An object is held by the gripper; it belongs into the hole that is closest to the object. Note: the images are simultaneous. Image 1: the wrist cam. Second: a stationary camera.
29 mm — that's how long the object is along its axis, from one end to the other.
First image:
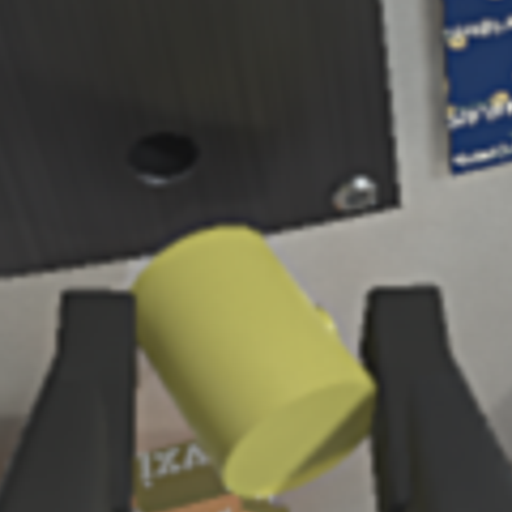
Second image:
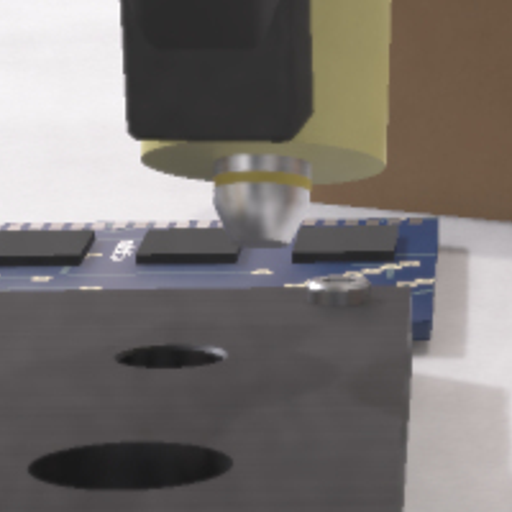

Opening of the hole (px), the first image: [164, 157]
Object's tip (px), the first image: [174, 251]
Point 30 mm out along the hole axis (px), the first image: [194, 372]
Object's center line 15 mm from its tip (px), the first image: [237, 345]
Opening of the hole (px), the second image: [170, 356]
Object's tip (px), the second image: [259, 243]
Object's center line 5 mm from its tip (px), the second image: [262, 174]
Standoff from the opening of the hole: 8.3 mm
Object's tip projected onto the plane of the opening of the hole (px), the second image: [262, 357]
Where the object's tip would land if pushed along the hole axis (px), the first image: [166, 197]
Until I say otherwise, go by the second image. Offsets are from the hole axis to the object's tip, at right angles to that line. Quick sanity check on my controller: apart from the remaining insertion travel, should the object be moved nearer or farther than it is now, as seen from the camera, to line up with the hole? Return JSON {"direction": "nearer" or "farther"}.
{"direction": "farther"}
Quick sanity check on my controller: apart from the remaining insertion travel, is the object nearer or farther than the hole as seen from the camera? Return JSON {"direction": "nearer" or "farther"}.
{"direction": "nearer"}
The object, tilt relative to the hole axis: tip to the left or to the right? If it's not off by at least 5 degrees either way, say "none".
none
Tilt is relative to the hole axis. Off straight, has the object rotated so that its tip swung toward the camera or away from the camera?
Toward the camera
